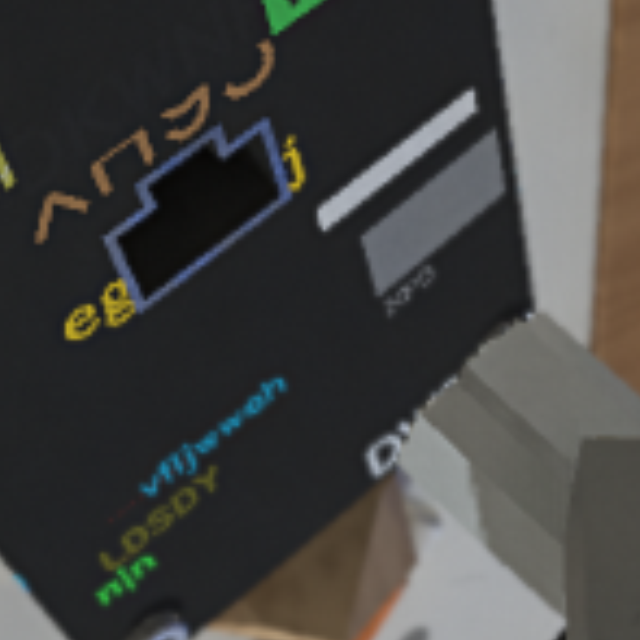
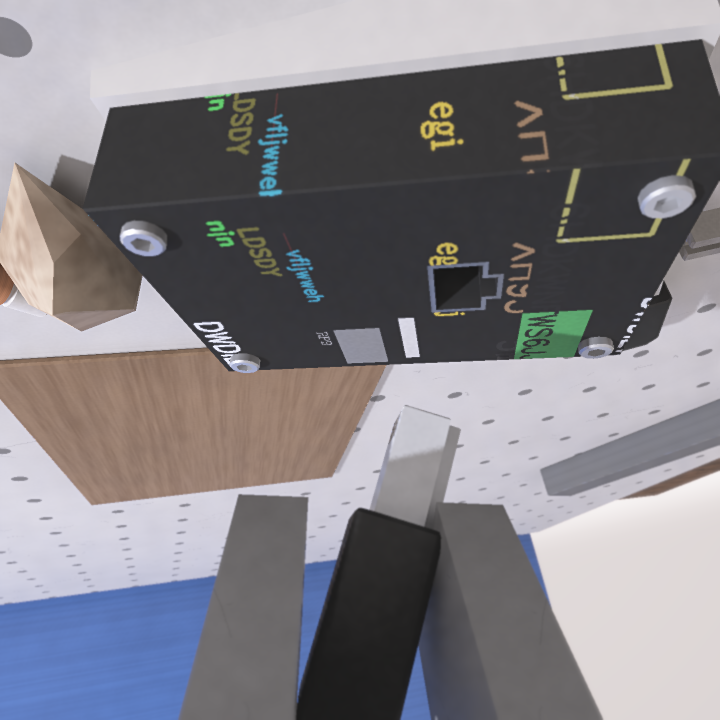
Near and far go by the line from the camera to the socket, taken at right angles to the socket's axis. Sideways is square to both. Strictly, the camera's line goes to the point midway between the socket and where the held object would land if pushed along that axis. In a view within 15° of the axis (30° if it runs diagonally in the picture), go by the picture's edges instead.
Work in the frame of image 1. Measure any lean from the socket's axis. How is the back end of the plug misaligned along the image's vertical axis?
Tilted down
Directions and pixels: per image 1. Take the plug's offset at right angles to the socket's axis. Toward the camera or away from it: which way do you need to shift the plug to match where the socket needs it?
Toward
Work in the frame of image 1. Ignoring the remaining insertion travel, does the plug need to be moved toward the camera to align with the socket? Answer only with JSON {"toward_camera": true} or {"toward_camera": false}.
{"toward_camera": true}
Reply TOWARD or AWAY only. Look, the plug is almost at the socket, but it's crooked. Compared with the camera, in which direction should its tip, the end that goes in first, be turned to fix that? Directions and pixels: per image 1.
AWAY
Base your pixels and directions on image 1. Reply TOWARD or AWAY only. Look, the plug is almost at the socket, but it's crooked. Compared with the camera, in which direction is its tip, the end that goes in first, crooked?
TOWARD
